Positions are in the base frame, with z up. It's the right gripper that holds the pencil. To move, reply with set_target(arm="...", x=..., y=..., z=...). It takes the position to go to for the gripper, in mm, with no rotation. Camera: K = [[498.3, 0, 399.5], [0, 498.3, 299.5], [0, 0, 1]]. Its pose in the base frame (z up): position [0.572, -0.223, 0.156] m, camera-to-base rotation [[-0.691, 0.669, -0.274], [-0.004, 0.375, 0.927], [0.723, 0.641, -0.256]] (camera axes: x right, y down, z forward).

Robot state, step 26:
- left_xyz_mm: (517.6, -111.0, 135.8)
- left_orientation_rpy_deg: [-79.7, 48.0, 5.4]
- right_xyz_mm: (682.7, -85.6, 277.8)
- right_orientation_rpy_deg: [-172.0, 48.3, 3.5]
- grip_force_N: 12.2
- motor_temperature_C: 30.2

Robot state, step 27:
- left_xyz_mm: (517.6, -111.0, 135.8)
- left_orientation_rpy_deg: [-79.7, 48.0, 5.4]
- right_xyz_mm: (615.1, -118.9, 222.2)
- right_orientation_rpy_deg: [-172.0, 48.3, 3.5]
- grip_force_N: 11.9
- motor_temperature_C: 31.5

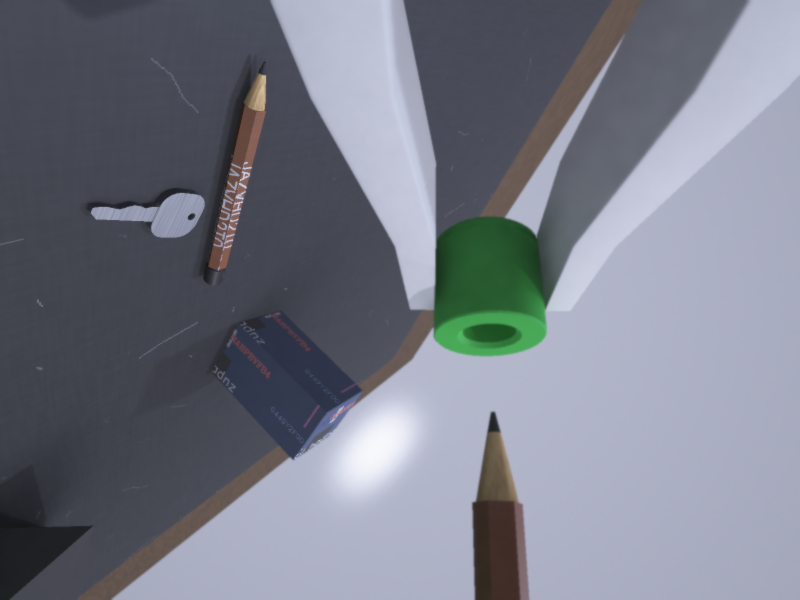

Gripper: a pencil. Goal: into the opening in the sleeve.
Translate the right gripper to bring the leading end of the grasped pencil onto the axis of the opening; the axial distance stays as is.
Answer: set_target(arm="right", x=615.1, y=-118.9, z=222.2)
